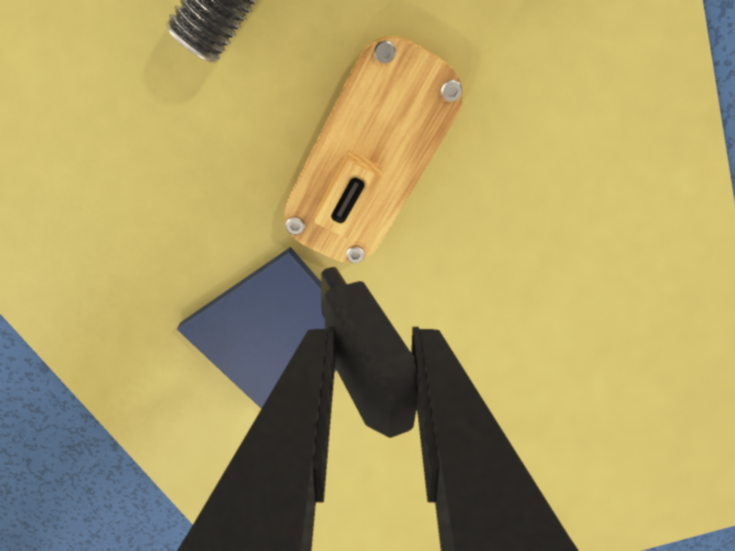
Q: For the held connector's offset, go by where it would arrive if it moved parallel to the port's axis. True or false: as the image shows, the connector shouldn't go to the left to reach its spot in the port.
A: True
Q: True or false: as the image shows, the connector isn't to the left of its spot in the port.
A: False
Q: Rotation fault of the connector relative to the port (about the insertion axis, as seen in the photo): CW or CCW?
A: CCW
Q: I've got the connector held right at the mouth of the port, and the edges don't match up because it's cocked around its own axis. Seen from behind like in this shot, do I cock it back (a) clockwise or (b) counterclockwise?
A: a
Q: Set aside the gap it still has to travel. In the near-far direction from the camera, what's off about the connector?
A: It's too far from the camera.
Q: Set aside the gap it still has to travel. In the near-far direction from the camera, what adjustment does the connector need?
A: Move it nearer the camera.
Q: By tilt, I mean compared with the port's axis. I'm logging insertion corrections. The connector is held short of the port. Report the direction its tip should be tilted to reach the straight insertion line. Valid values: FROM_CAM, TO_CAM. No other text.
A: FROM_CAM
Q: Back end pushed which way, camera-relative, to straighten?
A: Toward the camera.
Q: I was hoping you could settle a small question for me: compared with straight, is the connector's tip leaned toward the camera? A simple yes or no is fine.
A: Yes
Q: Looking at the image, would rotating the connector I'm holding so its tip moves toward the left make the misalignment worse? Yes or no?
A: Yes
